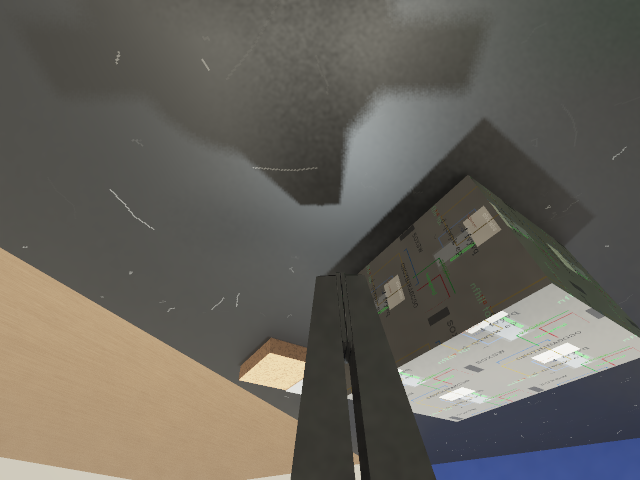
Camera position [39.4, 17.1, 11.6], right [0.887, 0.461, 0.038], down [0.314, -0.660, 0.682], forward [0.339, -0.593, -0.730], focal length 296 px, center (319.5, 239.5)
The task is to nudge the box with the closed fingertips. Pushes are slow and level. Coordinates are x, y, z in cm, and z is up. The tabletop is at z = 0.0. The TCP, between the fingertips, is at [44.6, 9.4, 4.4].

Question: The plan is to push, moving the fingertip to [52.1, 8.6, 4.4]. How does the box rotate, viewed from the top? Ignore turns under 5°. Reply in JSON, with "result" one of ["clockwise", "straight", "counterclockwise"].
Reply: {"result": "straight"}
